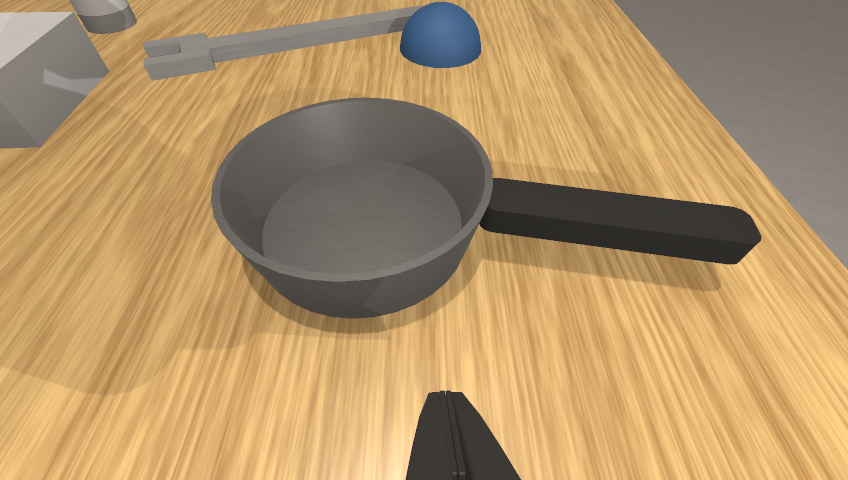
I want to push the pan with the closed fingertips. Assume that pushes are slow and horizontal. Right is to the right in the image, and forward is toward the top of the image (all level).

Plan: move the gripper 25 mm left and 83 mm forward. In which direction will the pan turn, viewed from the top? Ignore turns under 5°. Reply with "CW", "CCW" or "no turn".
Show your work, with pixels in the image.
The push goes from (444, 399) to (384, 214).
In the image, it goes mostly up.
The center of mass is at (380, 210). Projected to the push's height, it's at (379, 193).
The push's line passes through the center of mass.
Pushing up, through the center of mass, slides it with almost no turn.
Answer: no turn
